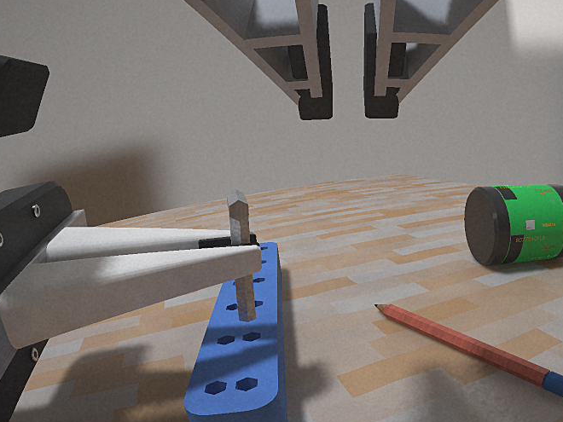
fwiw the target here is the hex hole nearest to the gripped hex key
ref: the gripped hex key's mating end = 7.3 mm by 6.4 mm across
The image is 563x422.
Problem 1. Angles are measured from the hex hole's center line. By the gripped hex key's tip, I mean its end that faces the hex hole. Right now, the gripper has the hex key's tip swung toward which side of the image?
Left
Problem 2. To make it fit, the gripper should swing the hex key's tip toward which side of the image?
Right
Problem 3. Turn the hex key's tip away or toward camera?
toward
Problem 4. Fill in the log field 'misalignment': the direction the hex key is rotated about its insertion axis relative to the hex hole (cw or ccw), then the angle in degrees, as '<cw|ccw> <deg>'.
ccw 9
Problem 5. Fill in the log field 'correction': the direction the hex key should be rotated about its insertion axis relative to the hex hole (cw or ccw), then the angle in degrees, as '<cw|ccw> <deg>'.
cw 9
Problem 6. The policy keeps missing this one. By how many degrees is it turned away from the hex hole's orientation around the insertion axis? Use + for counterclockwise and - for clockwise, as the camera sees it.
9°
